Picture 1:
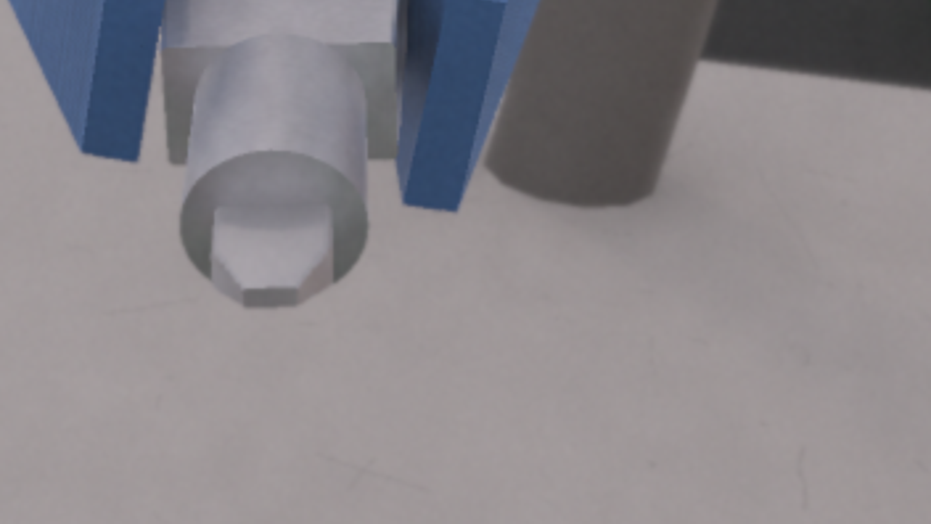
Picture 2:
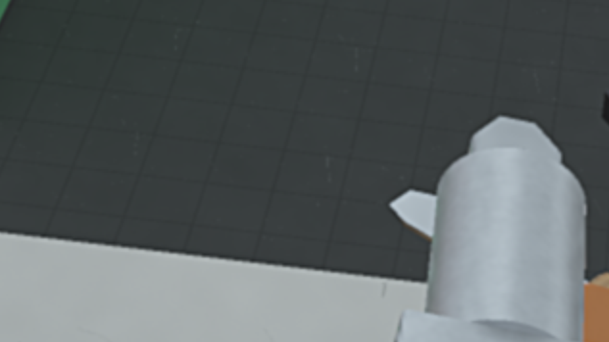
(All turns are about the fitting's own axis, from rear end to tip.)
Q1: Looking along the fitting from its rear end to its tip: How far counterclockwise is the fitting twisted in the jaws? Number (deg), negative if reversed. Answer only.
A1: -13
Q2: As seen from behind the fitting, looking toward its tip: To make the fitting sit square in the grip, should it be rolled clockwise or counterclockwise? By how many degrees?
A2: Counterclockwise, 13°
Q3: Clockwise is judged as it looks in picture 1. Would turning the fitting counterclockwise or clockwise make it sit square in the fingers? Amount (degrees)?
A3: Clockwise, 13°
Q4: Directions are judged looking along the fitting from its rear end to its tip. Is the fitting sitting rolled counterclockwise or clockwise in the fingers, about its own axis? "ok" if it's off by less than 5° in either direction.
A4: Clockwise
